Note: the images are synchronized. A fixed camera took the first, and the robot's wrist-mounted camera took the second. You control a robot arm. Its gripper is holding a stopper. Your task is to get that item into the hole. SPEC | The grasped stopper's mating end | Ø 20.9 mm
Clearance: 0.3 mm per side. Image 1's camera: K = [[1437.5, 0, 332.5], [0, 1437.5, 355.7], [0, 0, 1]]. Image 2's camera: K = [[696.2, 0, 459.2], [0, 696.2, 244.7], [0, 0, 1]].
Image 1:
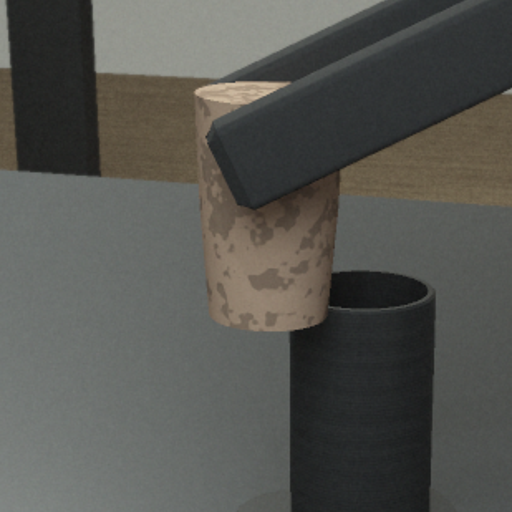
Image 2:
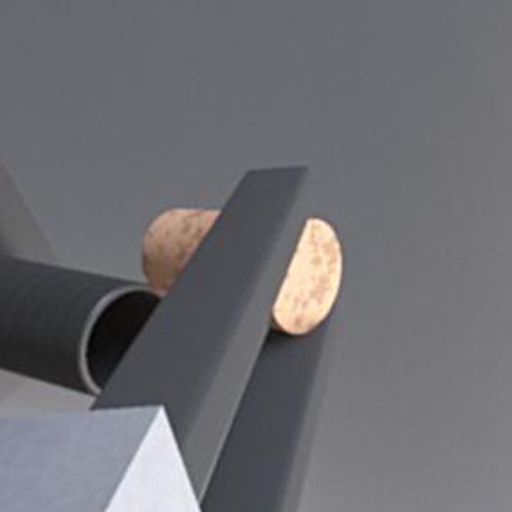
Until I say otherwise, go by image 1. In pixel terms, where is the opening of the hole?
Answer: [362, 289]
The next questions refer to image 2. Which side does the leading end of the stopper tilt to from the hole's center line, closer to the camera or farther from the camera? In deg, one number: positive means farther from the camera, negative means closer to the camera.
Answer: 1
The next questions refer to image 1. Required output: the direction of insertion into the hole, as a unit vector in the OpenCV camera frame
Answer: [0.00, 0.94, 0.33]
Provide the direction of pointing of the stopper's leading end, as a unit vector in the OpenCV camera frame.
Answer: [-0.02, 0.94, 0.33]
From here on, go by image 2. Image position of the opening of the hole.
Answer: [132, 342]
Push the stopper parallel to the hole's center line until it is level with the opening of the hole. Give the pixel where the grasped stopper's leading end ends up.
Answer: [175, 251]
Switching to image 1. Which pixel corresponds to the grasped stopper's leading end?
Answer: [268, 313]
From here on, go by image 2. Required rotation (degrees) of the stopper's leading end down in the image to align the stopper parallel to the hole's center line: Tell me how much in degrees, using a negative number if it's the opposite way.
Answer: 1
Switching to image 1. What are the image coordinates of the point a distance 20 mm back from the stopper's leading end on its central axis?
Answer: [269, 186]
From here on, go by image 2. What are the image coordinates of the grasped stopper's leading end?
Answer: [176, 252]
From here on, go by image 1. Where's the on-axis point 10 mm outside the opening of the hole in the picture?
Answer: [363, 230]
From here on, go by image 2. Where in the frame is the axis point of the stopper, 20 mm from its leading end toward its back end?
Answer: [251, 266]
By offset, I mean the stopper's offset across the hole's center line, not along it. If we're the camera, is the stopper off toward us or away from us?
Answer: away from us
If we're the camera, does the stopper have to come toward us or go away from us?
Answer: toward us
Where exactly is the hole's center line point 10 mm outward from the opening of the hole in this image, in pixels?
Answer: [169, 351]
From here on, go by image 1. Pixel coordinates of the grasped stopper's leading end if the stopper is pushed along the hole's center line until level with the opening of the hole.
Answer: [268, 315]
